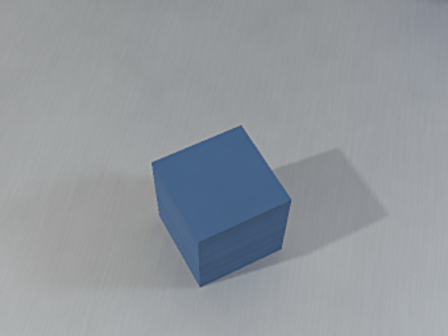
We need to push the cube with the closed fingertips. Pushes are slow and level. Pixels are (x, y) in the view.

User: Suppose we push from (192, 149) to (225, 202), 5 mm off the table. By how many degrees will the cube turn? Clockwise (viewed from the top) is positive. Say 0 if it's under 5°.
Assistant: 18
